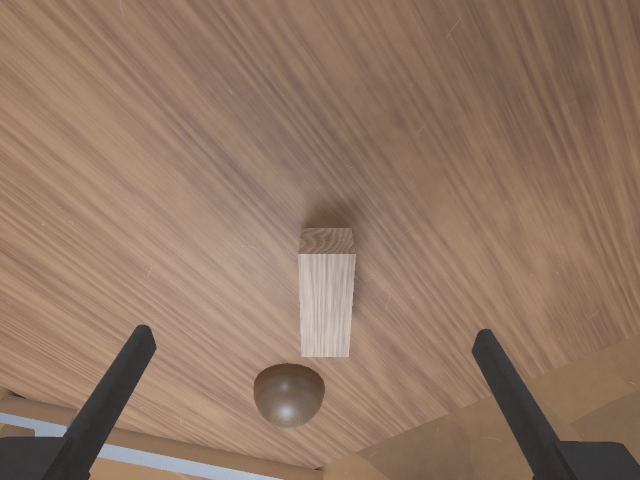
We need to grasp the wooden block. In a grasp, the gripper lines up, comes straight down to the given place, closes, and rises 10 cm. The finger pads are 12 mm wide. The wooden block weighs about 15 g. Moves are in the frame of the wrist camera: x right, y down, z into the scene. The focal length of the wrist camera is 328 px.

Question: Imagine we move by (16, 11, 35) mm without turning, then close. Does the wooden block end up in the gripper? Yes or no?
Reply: No

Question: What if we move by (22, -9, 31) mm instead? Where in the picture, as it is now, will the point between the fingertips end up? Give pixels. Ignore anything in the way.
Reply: (369, 295)

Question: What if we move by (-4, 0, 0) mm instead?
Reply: (303, 339)
